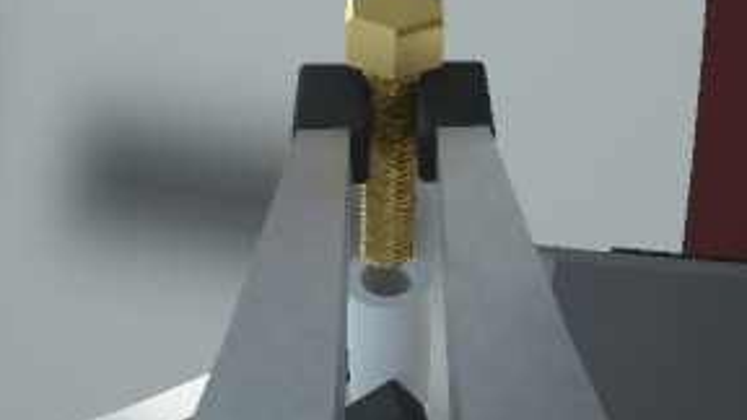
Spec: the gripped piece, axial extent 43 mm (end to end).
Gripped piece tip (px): [387, 251]
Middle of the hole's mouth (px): [387, 277]
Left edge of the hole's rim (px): [360, 278]
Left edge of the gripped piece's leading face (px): [361, 251]
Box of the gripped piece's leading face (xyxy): [362, 235, 412, 268]
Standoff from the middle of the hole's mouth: 6 mm
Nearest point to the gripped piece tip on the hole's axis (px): [387, 251]
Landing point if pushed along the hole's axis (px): [387, 277]
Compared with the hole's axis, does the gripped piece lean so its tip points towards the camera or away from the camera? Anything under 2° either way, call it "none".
none
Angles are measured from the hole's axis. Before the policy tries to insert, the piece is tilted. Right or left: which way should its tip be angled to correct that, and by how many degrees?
Right, 2 degrees
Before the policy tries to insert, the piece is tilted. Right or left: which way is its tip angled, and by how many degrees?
Left, 2 degrees
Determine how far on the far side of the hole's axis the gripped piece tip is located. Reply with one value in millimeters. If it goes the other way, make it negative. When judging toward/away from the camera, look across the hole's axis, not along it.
0
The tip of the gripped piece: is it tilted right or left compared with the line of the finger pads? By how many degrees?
2° left
